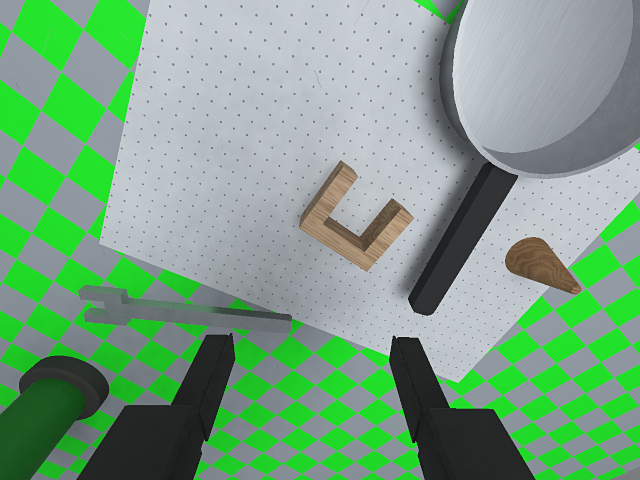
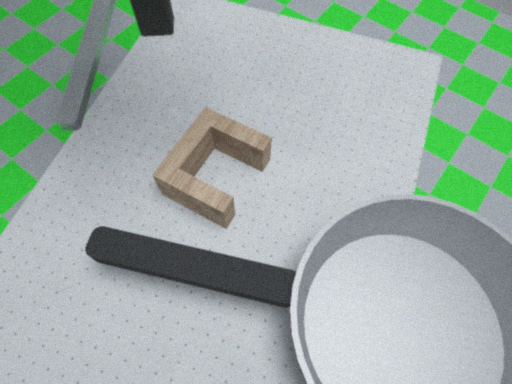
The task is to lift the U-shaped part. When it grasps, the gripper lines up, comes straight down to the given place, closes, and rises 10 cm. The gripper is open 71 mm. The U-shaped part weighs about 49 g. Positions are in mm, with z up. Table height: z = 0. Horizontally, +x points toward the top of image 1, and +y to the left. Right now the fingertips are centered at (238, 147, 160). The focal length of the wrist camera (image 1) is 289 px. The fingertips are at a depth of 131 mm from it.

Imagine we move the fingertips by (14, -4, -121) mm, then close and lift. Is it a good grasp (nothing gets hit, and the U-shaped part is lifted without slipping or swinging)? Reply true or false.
false

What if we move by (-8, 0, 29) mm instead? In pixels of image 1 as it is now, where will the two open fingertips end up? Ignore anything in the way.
(216, 419) and (406, 421)

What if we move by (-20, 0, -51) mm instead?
(258, 310) and (369, 312)
